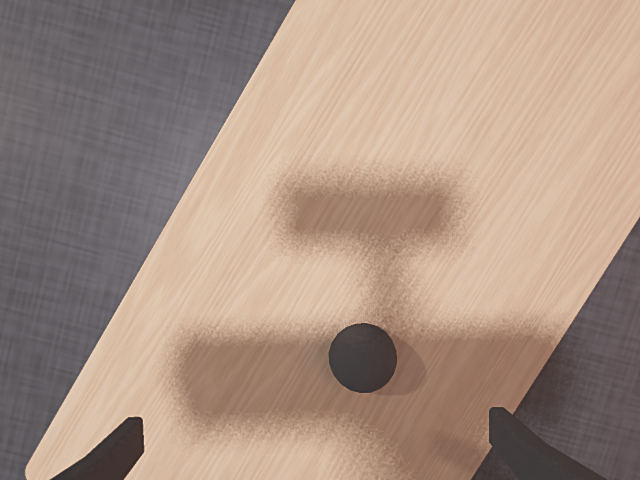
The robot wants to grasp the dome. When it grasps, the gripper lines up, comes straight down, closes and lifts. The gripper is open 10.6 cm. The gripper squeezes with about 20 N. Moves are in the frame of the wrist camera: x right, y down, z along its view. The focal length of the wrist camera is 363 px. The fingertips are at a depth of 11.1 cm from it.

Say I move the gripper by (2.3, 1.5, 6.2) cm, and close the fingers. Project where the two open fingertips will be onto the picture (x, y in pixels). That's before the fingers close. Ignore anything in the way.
(255, 396) and (476, 390)

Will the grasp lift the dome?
No.

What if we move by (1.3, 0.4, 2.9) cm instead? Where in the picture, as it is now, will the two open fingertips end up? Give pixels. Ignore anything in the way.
(212, 404) and (486, 397)

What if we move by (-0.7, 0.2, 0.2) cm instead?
(123, 437) and (463, 427)

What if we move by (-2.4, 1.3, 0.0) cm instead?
(63, 478) and (409, 468)

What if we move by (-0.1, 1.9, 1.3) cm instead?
(160, 469) and (469, 460)

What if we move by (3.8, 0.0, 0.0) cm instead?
(269, 435) and (613, 426)

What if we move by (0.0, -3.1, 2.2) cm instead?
(172, 317) and (461, 310)
